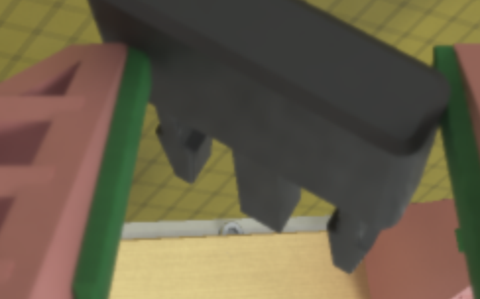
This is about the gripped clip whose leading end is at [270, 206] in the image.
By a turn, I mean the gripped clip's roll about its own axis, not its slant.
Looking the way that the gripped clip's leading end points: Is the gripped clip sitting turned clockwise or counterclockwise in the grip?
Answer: Clockwise
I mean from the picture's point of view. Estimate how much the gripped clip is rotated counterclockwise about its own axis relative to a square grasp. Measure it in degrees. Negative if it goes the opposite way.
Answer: -30
